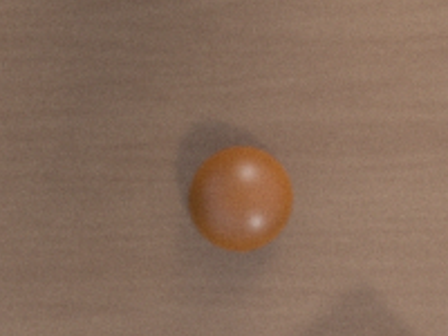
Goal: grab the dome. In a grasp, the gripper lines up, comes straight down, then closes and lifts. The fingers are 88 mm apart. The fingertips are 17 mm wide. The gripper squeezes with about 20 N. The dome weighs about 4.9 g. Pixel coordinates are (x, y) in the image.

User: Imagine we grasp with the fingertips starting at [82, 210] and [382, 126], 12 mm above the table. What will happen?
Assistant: It slips out of the fingers as they lift.
